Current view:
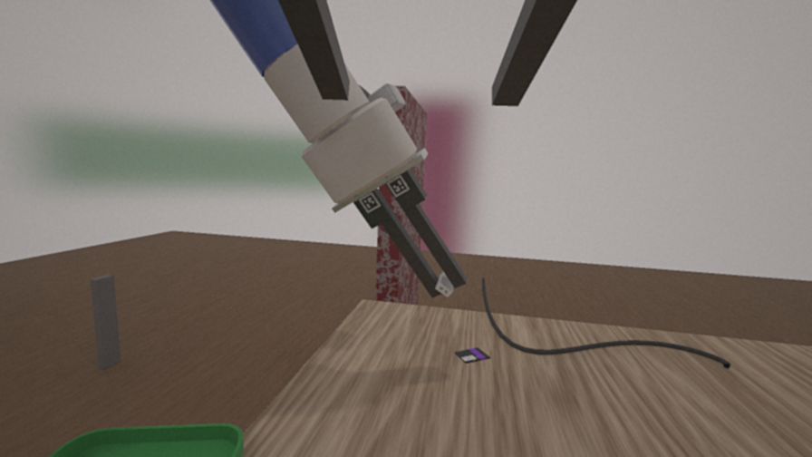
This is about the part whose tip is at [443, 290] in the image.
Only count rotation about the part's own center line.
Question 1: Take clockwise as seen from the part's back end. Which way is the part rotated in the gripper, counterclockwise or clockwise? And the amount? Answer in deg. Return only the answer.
25° clockwise
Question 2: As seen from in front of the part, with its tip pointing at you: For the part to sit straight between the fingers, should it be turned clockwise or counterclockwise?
Clockwise
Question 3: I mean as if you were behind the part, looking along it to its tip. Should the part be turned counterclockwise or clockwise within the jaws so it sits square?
Counterclockwise
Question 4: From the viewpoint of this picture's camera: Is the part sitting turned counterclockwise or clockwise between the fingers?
Counterclockwise
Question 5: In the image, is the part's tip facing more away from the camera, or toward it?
Toward
